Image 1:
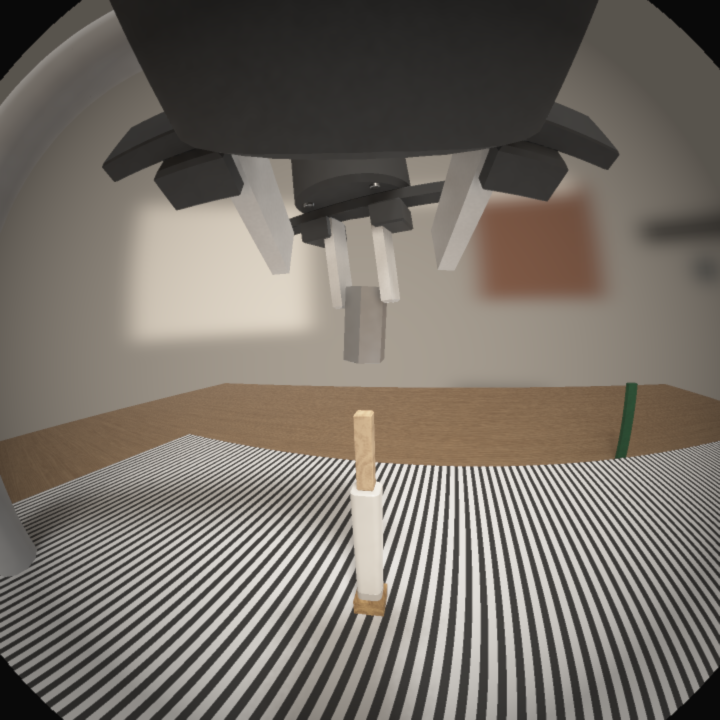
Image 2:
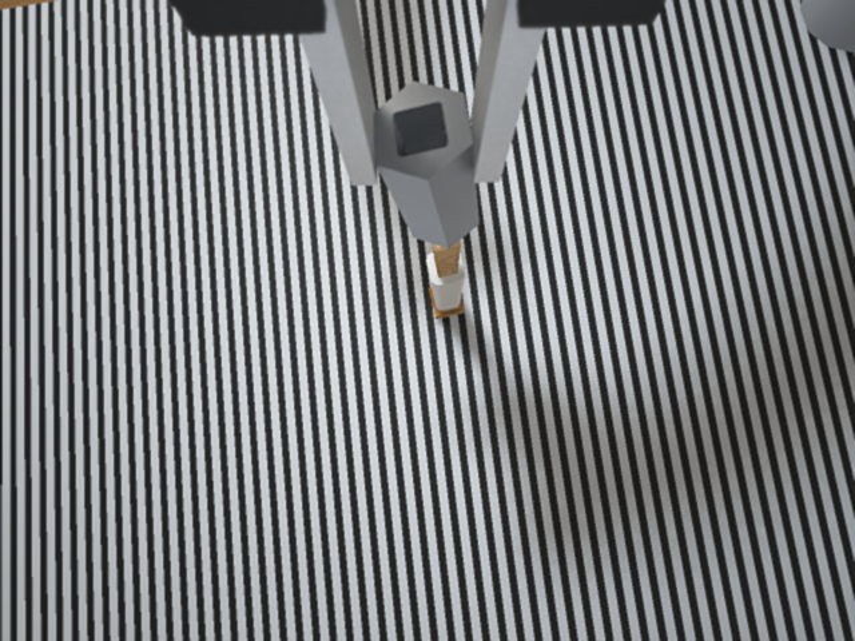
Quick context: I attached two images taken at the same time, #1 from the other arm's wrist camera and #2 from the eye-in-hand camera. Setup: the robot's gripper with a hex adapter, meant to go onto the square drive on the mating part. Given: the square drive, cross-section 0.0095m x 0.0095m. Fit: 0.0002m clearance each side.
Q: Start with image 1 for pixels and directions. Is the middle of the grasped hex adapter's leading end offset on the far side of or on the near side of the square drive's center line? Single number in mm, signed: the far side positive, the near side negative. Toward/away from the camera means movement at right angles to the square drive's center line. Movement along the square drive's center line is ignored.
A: +2
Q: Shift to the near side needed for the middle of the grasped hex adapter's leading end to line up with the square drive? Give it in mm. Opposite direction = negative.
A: +2
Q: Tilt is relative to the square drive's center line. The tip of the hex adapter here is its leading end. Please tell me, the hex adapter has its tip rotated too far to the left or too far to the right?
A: Too far to the left.
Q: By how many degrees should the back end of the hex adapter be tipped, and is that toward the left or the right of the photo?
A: 4°, toward the left.
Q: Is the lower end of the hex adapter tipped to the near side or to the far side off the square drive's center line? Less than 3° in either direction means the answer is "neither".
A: Far side
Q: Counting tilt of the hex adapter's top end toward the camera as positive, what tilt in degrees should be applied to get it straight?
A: -6°
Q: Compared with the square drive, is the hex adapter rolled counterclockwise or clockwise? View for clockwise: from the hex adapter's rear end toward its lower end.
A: Clockwise
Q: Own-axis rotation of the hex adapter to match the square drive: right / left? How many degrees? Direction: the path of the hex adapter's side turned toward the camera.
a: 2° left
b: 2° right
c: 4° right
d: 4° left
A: c
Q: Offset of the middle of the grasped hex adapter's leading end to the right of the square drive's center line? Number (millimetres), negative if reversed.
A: +1
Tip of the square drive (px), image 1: [363, 412]
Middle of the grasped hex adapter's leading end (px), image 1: [364, 360]
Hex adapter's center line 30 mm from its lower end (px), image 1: [366, 301]
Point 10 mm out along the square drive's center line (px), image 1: [362, 393]
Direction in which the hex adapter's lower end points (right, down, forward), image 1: [-0.04, 0.98, 0.21]
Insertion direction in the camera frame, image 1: [0.04, 0.99, 0.11]
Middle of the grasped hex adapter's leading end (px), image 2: [443, 213]
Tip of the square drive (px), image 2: [445, 235]
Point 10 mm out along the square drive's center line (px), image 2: [444, 225]
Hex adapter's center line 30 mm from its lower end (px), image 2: [425, 150]
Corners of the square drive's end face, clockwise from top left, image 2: [431, 227], [453, 222], [458, 243], [436, 248]
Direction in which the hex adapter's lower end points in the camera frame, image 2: [0.16, 0.17, 0.97]
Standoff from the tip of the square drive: 27 mm
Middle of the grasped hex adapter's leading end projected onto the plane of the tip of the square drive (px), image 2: [444, 242]
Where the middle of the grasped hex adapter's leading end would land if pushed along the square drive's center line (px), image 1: [366, 410]
